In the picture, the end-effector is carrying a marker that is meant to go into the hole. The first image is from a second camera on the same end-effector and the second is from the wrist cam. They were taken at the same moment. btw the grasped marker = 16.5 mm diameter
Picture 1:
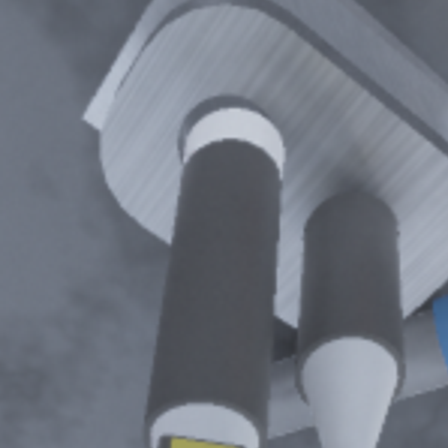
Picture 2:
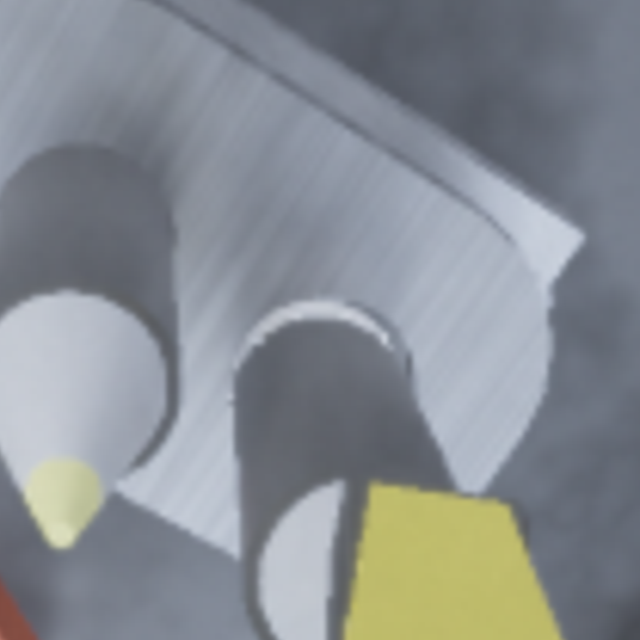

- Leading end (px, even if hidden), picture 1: (234, 151)
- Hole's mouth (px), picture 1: (227, 146)
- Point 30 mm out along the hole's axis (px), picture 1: (208, 241)
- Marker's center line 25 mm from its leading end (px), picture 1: (224, 250)
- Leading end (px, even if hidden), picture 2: (316, 385)
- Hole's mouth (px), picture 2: (328, 382)
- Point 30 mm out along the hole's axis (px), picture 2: (361, 506)
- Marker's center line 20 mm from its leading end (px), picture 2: (328, 433)
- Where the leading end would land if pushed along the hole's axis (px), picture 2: (315, 380)
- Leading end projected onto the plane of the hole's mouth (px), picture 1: (235, 147)
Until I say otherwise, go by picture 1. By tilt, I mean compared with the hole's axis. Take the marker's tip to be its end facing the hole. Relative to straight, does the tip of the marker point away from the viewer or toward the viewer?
toward
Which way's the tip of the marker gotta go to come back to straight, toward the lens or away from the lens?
Away
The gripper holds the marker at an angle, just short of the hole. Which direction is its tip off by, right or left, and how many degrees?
Left, 2.7 degrees
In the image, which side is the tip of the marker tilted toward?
Left
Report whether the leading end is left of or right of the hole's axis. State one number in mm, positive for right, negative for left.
+1.4
